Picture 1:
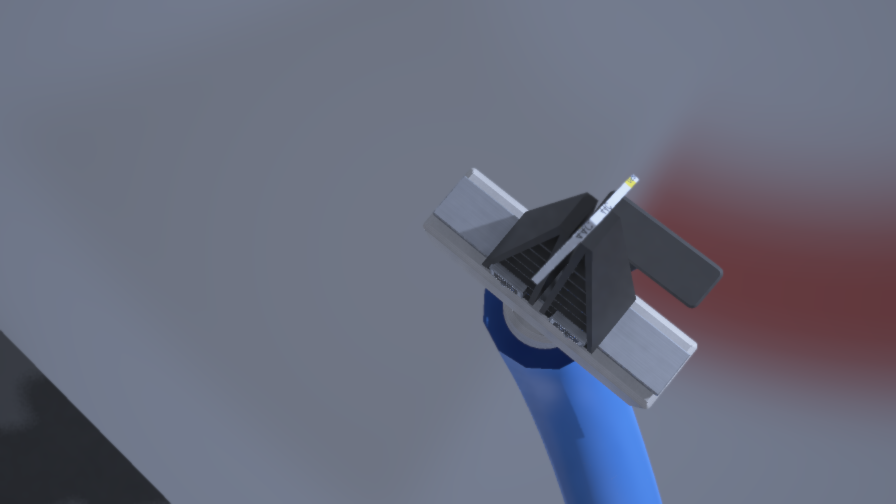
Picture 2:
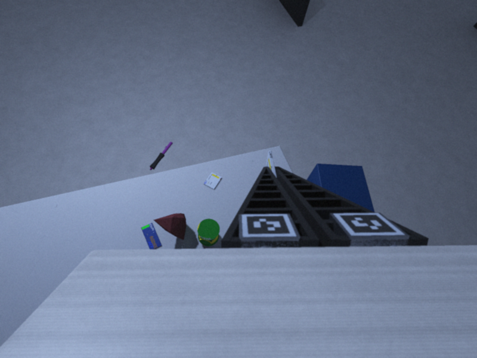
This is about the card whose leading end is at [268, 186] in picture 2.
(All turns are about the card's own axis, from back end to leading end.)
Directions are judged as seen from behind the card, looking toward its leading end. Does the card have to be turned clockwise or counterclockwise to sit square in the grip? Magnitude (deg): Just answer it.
clockwise, 6°

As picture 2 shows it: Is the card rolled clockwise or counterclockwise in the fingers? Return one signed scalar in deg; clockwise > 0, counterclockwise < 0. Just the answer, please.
-6
